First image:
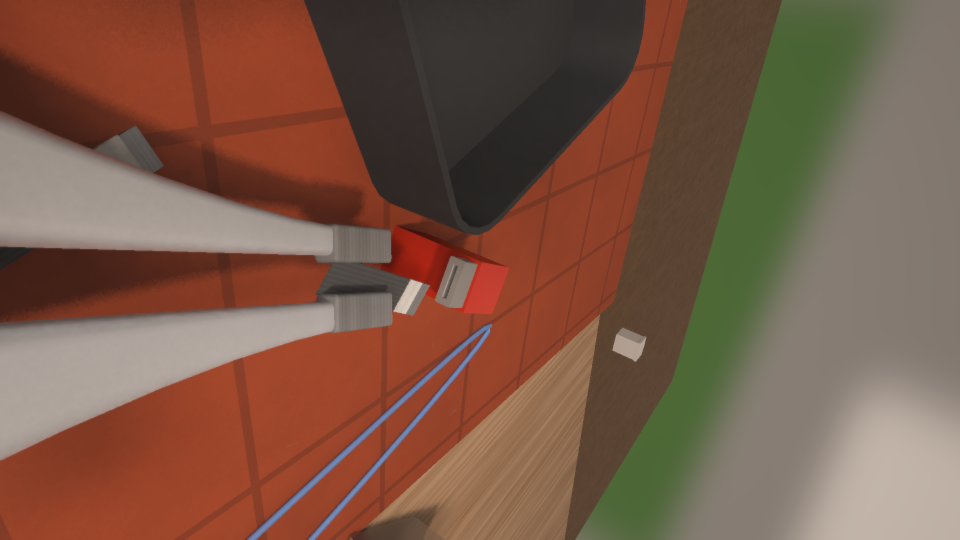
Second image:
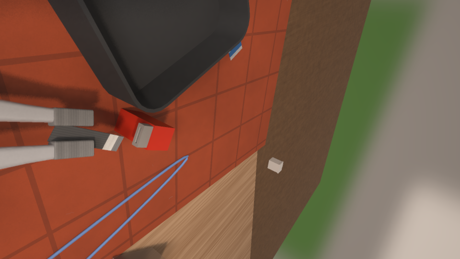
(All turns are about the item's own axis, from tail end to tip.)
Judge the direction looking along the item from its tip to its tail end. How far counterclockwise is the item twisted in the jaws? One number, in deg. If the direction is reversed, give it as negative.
+29
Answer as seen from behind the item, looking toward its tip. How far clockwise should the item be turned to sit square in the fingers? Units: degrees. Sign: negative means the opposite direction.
-29
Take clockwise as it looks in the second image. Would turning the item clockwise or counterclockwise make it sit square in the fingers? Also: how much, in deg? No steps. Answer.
counterclockwise, 29 deg
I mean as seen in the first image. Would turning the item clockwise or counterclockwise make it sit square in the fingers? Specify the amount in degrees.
counterclockwise, 29 deg
